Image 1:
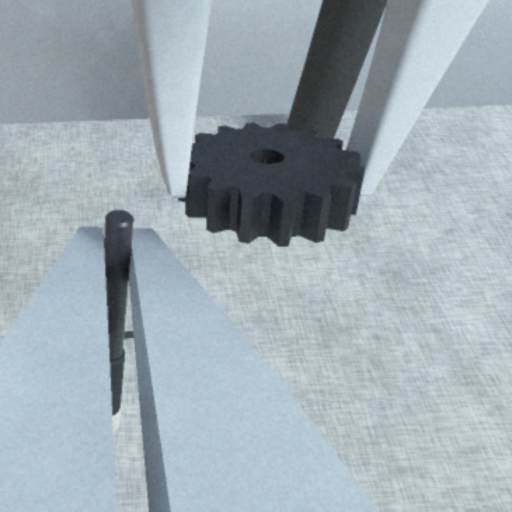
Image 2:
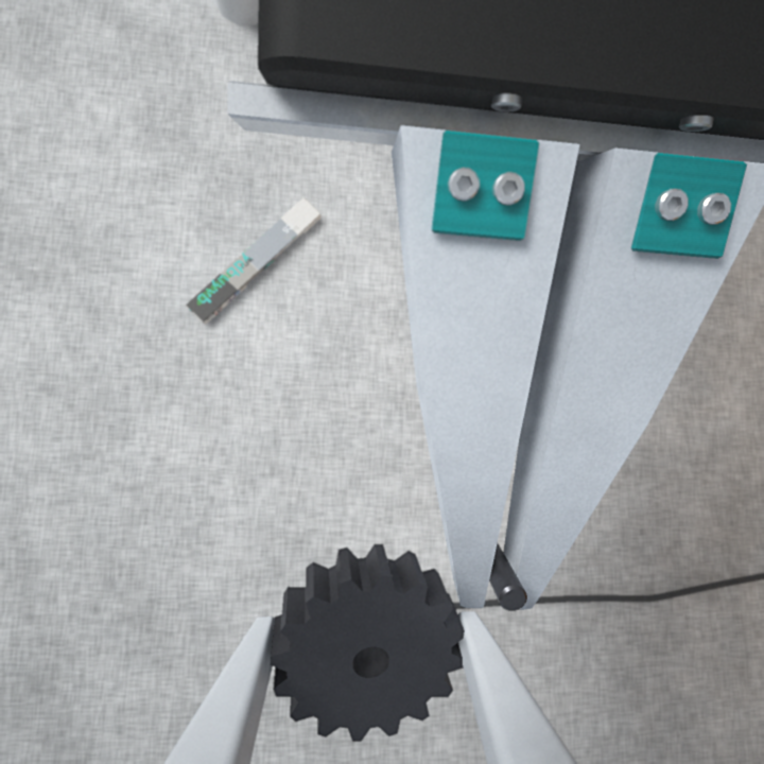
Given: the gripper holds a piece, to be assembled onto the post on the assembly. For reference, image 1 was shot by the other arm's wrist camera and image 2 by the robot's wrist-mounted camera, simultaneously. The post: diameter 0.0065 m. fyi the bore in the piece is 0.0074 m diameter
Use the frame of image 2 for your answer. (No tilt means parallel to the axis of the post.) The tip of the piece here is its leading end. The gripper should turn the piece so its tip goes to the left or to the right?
So the tip goes to the right.

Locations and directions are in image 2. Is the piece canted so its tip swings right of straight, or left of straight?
Left

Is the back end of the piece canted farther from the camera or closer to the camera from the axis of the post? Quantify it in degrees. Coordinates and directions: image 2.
farther, 5°

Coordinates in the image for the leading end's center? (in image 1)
[263, 197]

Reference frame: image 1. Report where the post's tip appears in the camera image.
[119, 216]

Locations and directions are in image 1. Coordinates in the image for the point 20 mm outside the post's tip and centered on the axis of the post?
[124, 138]

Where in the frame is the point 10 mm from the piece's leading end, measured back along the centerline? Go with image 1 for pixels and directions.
[266, 158]

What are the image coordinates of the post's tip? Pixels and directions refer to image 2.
[513, 600]

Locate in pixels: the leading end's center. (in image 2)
[365, 623]

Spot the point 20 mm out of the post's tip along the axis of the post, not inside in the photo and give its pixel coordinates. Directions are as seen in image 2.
[549, 668]

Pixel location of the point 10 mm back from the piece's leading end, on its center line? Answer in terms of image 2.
[370, 660]

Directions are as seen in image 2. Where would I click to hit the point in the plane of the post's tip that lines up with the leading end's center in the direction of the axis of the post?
[364, 615]

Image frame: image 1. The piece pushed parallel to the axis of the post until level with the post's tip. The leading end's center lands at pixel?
[260, 206]
